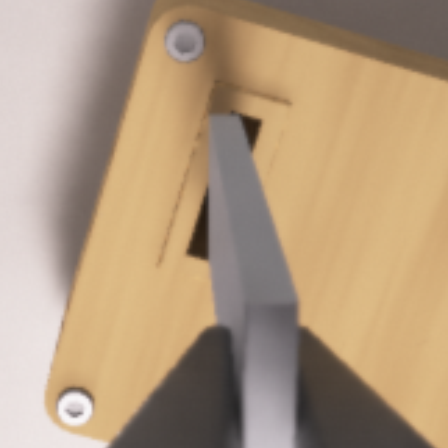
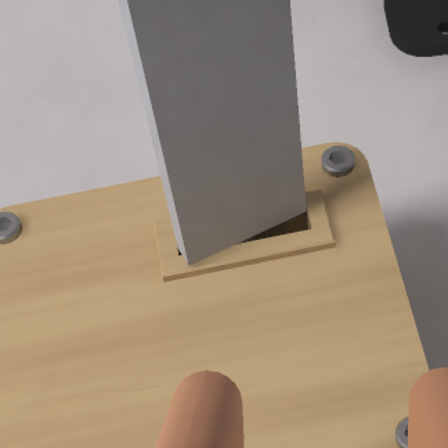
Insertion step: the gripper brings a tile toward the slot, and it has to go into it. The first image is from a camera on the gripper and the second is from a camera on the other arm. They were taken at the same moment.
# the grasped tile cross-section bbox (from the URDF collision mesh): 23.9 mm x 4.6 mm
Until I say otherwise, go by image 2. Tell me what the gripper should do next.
Turn the tile 16.8° clockwise, as seen from its back end. Then guide it straight in.
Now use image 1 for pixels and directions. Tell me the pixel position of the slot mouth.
[223, 188]
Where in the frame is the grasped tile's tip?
[223, 189]
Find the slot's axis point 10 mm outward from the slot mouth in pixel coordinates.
[226, 206]
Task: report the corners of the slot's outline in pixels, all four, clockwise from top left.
[230, 110], [263, 120], [216, 263], [185, 255]
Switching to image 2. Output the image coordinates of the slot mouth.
[243, 230]
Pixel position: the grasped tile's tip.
[242, 230]
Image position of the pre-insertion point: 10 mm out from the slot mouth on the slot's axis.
[237, 196]
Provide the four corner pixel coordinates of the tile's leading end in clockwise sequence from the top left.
[177, 248], [294, 194], [306, 211], [189, 266]
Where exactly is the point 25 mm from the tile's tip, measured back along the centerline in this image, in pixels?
[228, 137]
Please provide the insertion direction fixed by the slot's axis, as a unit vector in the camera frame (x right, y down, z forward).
[0.05, 0.48, 0.88]
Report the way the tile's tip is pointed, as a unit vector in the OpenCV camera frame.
[0.04, 0.48, 0.88]
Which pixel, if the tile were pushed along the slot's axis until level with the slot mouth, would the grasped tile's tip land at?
[242, 230]
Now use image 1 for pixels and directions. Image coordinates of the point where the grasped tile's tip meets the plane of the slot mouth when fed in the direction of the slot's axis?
[223, 189]
